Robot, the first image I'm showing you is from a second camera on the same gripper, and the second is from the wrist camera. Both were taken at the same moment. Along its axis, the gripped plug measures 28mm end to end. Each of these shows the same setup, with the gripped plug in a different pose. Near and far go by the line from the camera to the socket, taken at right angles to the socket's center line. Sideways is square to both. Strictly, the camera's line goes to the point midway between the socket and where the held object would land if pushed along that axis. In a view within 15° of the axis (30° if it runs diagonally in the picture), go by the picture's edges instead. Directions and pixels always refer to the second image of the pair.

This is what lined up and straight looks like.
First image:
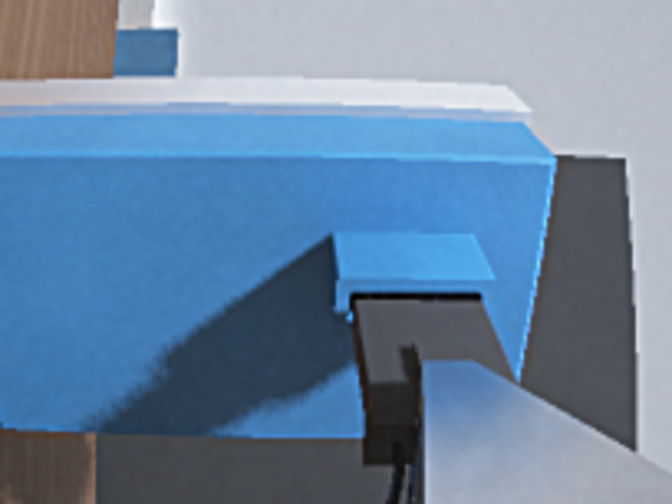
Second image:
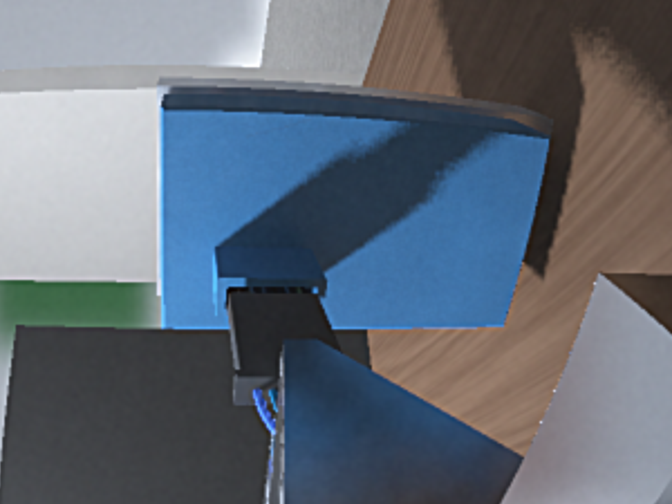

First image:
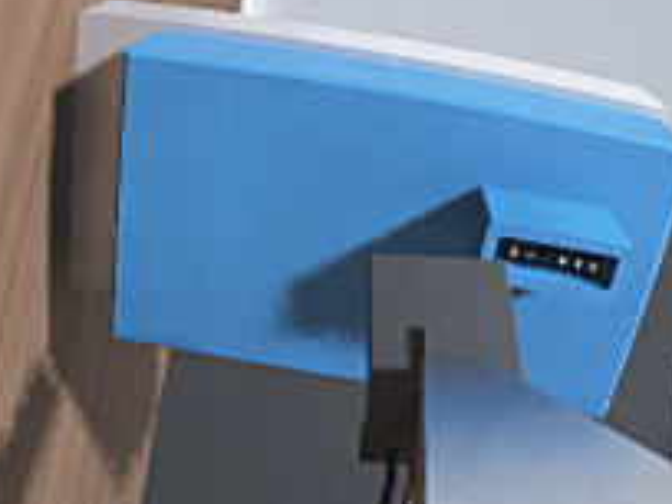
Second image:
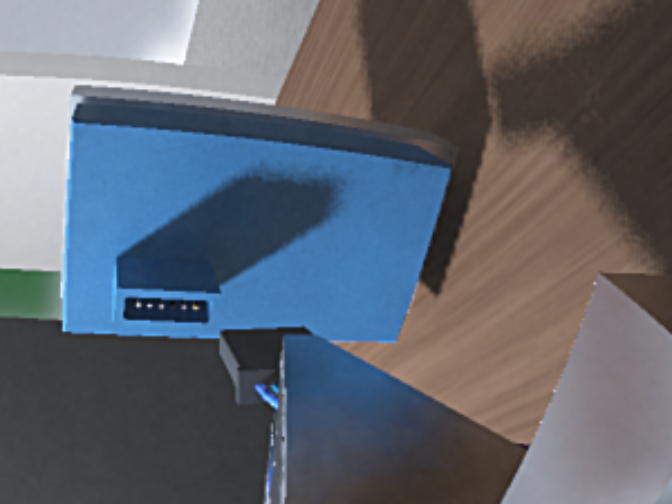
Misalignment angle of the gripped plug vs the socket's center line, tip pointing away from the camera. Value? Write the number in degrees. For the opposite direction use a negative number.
20
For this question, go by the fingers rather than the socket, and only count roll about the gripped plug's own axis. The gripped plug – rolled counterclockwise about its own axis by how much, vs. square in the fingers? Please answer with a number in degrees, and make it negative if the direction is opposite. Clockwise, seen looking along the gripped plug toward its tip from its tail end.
1
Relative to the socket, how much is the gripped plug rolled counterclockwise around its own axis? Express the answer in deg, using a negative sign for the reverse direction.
6

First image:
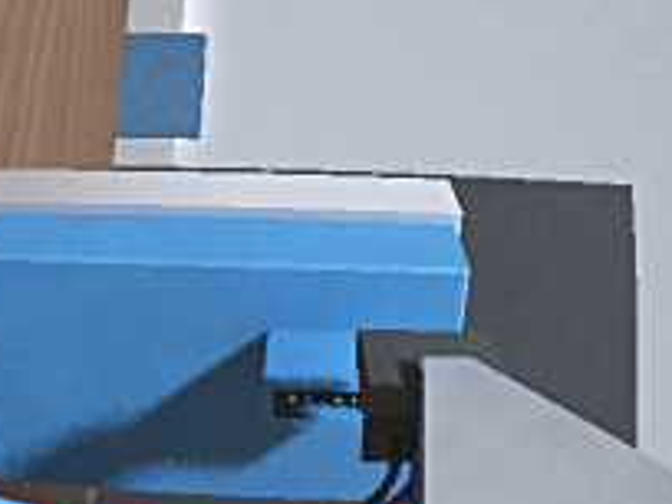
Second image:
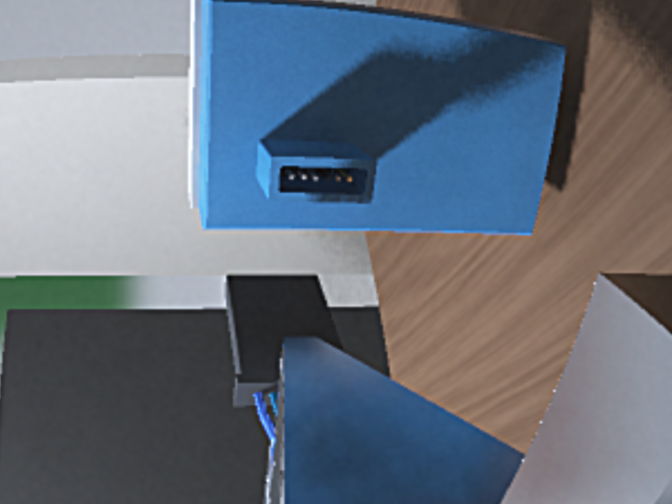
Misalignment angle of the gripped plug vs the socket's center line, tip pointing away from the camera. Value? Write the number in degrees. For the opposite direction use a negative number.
-9
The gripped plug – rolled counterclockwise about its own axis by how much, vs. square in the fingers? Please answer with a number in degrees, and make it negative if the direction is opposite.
0
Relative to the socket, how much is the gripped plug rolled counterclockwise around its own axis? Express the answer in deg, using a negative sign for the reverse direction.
0

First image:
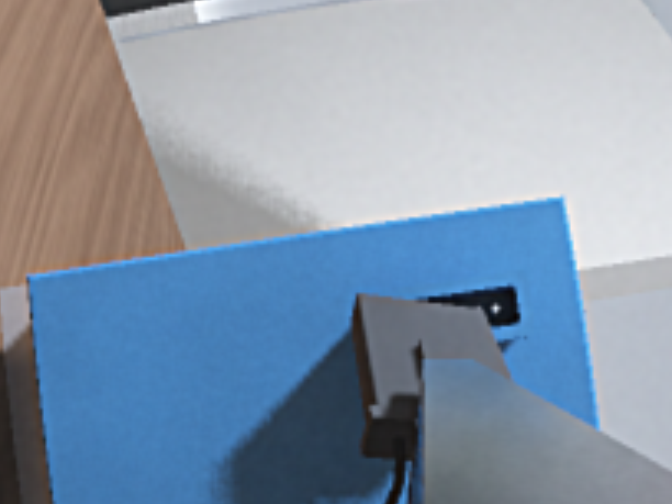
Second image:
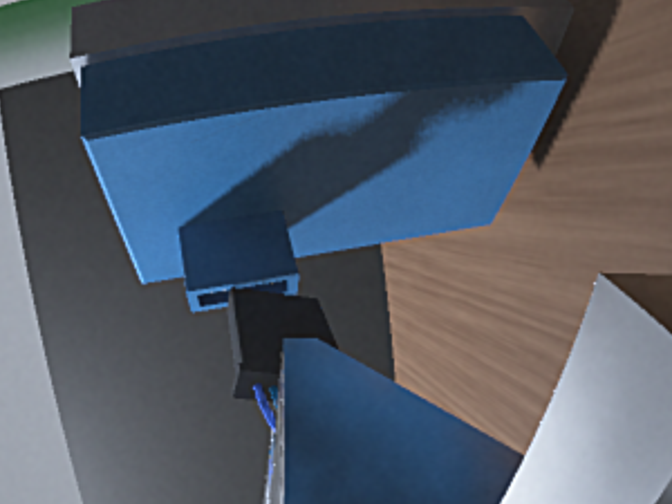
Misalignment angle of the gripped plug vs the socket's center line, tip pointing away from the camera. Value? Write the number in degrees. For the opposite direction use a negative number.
35
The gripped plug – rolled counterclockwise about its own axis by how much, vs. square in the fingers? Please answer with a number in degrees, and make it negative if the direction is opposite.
-8
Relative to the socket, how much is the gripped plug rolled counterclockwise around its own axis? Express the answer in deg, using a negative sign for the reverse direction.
-18
